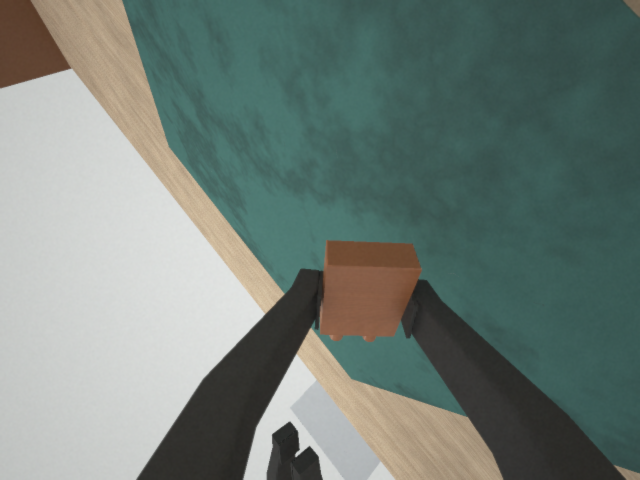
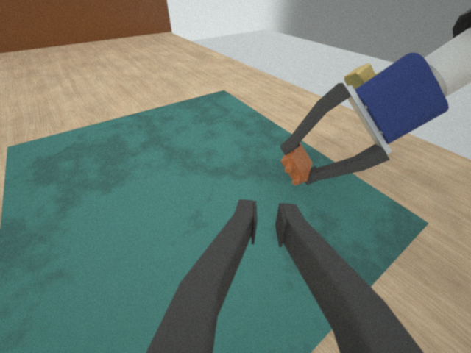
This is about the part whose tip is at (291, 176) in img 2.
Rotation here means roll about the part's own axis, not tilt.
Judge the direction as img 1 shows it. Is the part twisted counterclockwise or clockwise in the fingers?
Counterclockwise
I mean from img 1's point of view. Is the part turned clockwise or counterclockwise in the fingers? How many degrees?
4° counterclockwise
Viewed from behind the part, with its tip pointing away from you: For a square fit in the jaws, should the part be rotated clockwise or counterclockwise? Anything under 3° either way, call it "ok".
Clockwise
